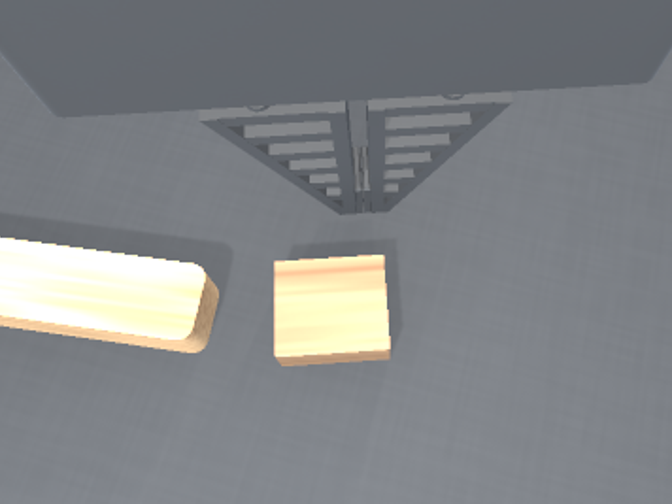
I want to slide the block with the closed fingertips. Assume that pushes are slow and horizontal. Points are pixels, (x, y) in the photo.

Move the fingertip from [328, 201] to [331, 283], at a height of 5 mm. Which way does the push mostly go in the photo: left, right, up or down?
down

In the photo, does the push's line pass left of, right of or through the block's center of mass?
Through it

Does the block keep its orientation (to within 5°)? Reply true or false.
true
